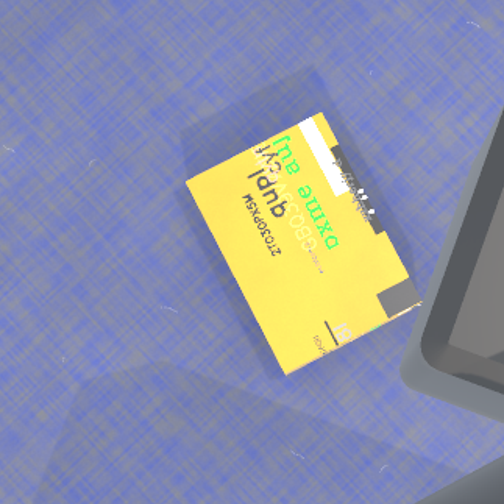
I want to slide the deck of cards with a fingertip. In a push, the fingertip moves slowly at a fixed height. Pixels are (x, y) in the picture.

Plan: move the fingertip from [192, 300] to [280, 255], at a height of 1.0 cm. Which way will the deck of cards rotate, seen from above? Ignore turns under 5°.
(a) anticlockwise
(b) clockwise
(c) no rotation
c
